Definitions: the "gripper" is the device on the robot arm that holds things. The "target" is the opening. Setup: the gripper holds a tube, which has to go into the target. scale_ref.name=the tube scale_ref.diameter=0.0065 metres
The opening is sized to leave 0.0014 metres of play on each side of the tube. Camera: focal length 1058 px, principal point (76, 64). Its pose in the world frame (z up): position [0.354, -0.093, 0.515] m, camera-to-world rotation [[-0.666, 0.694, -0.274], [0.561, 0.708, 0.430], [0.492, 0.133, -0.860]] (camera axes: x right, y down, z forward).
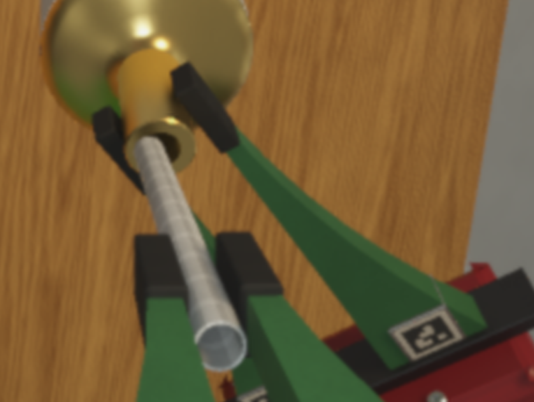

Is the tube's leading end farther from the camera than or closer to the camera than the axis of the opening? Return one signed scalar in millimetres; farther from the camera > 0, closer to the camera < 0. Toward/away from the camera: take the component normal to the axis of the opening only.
-2.9

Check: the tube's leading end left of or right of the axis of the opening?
Left

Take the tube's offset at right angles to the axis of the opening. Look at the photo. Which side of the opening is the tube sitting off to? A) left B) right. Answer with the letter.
A

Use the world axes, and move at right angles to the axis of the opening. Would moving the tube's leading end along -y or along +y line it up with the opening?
+y

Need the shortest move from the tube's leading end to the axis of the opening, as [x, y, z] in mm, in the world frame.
[-1.0, 3.8, 0.7]

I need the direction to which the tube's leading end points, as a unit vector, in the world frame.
[-0.36, 0.31, -0.88]

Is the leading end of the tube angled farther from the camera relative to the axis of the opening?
Yes

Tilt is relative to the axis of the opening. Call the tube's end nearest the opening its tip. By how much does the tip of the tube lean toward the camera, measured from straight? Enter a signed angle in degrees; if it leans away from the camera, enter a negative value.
-22°

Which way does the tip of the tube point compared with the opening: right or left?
Left

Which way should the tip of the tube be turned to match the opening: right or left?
Right

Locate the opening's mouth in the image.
(160, 149)

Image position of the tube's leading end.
(148, 151)

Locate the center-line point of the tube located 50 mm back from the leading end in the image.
(173, 218)

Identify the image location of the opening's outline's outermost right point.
(181, 146)

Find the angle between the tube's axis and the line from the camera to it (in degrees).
14°

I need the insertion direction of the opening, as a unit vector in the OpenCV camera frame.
[-0.02, -0.51, 0.86]

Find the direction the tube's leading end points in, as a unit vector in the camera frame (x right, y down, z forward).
[-0.02, -0.15, 0.99]

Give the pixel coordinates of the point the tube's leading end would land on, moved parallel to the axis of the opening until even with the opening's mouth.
(147, 140)

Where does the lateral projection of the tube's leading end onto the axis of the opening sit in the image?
(162, 160)
